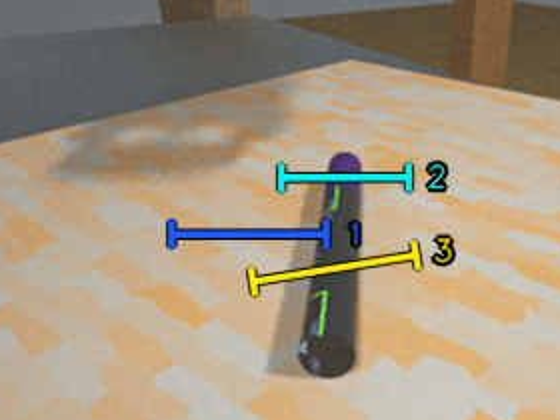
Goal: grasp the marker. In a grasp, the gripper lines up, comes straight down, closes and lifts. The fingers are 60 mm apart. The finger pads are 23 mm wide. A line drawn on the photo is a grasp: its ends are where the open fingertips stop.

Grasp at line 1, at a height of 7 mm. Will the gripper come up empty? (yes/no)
yes
